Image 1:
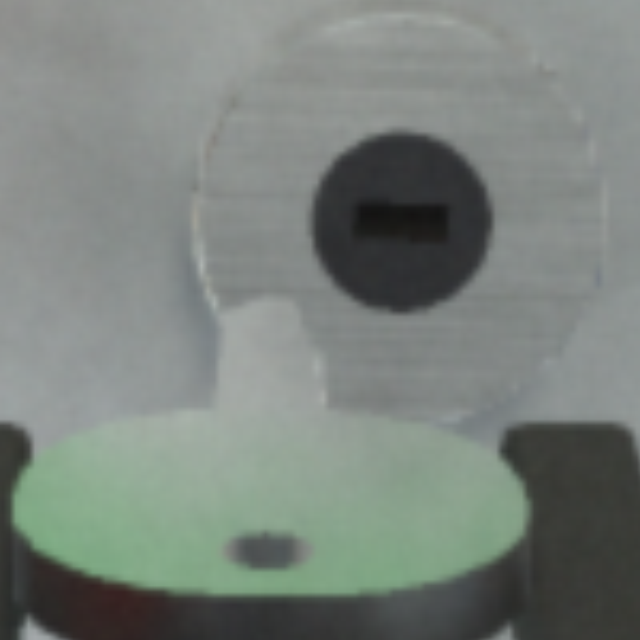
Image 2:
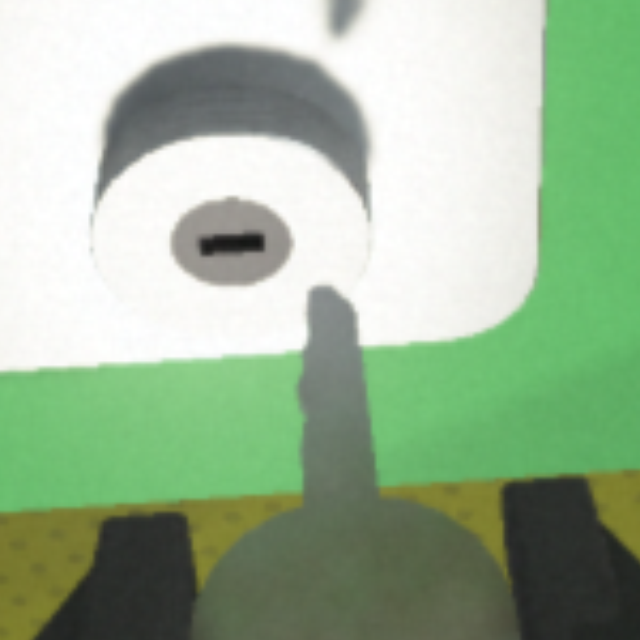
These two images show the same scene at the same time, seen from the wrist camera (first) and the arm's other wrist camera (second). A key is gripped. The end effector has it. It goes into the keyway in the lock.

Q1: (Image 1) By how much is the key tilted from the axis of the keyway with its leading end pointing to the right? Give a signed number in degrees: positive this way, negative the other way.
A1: 2
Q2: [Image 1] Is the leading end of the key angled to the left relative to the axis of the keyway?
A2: no
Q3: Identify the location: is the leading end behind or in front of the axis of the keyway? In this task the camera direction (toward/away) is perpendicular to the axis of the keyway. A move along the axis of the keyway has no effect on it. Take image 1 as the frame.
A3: behind
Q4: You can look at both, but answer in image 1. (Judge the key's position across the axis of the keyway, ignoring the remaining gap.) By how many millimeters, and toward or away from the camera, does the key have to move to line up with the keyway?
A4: 1.2 mm toward the camera.
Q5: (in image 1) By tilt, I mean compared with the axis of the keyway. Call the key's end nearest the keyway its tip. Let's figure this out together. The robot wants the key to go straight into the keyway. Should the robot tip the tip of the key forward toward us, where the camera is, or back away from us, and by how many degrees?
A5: Forward toward us, 3 degrees.
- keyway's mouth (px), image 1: [401, 222]
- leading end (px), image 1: [275, 317]
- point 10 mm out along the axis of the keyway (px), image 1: [415, 266]
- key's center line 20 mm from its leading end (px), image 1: [272, 425]
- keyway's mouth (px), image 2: [231, 243]
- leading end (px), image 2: [320, 293]
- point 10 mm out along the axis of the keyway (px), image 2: [229, 320]
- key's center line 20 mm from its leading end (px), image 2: [339, 485]
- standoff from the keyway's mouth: 10.5 mm
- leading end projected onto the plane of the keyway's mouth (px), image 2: [317, 212]
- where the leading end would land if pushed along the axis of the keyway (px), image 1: [271, 266]
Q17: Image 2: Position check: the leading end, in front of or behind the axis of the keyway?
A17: in front
